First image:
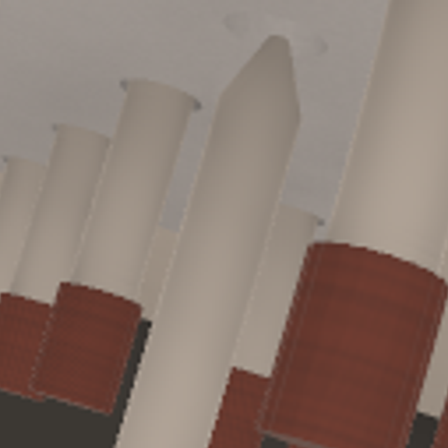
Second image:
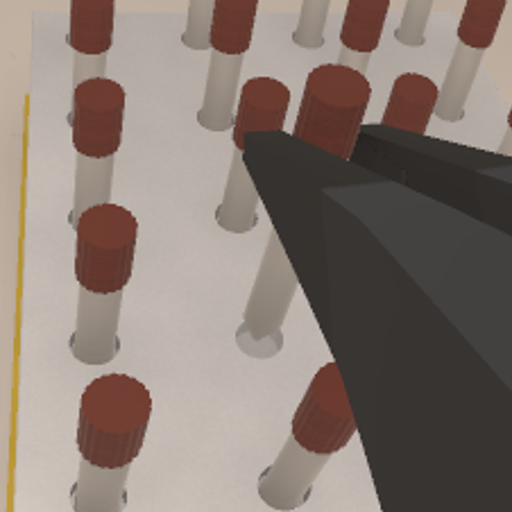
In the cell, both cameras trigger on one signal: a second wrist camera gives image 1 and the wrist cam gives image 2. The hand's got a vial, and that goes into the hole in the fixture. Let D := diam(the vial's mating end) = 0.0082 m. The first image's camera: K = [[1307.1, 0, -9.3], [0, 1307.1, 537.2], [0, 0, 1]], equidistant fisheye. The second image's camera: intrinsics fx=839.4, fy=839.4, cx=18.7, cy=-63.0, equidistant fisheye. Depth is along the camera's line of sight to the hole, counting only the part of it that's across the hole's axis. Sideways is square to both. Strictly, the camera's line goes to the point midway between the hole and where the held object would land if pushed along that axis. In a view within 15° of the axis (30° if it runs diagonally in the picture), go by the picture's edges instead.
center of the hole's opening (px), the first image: [275, 34]
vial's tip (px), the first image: [279, 39]
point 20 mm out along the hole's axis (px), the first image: [220, 228]
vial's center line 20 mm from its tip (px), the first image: [224, 232]
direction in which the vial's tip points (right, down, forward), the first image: [0.29, -0.95, -0.09]
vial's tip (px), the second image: [256, 336]
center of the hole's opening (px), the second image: [259, 338]
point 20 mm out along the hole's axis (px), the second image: [280, 282]
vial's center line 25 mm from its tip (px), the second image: [282, 265]
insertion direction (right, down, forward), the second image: [0.01, 0.86, 0.51]
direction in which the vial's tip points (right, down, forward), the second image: [0.01, 0.86, 0.51]
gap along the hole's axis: 0.2 mm
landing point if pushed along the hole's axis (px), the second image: [256, 337]
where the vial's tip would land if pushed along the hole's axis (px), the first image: [279, 38]
